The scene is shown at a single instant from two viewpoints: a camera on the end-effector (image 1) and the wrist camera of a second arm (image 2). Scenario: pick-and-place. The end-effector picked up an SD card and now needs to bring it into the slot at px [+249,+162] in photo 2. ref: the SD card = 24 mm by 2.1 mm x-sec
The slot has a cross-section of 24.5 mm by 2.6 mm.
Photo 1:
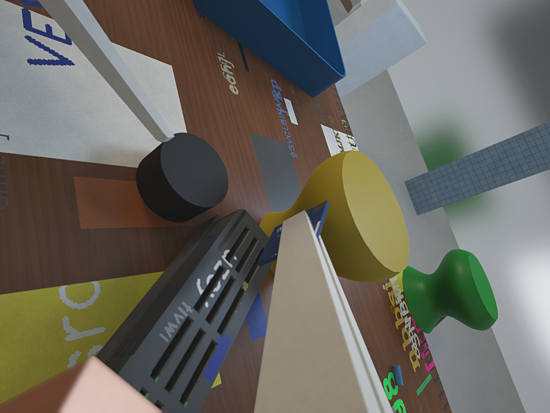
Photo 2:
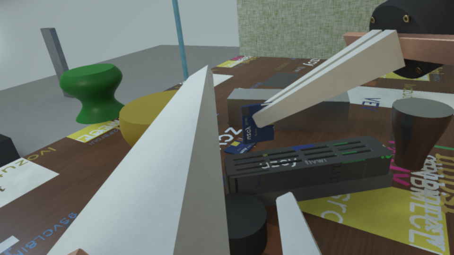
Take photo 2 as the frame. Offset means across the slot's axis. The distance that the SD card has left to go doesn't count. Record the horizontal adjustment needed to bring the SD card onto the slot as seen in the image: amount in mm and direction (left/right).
7.7 mm left
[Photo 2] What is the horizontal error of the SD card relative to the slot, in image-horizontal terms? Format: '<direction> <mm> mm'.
right 7.7 mm
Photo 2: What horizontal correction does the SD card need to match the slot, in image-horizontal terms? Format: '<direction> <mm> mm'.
left 7.7 mm
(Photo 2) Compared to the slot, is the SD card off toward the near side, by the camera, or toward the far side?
Toward the near side, 2.3 mm.
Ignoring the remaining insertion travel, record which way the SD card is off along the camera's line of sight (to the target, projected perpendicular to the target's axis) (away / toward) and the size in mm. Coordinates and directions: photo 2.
Toward, 2.3 mm
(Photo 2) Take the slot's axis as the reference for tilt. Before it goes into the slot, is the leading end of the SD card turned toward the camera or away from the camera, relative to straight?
away
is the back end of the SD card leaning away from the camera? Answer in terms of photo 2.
no
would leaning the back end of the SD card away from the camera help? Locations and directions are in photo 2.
yes
